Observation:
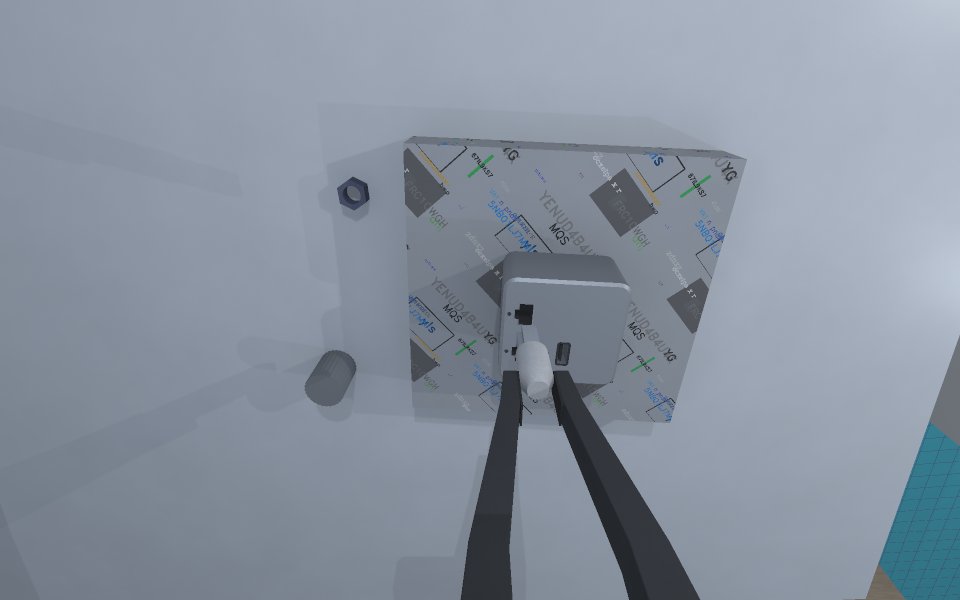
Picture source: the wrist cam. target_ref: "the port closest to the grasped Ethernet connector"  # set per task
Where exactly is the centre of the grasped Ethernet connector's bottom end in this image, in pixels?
[528, 336]
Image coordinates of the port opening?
[525, 314]
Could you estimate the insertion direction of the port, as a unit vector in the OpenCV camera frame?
[0.05, -0.45, 0.89]
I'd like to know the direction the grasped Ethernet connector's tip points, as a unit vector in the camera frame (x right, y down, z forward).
[0.00, -0.45, 0.89]
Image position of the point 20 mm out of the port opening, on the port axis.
[527, 334]
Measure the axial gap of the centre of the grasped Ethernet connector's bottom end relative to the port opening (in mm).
23 mm
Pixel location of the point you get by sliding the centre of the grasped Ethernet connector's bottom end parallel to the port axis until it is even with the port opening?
[526, 312]
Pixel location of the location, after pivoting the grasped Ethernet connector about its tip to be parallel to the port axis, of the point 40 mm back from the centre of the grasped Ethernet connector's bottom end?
[533, 389]
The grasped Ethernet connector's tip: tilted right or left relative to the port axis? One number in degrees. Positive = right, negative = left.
-3
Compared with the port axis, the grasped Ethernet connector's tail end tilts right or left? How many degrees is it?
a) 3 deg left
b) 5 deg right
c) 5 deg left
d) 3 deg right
d
